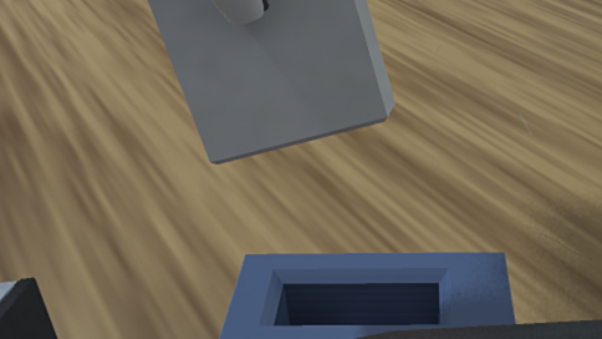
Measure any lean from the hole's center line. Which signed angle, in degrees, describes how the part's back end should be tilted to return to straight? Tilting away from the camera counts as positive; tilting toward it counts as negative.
-18°
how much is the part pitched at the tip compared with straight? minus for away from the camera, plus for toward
+18°
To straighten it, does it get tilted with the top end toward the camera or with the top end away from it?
Top toward
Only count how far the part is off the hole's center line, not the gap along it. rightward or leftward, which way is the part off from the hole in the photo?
leftward
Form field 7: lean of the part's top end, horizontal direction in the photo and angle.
Left, 12°
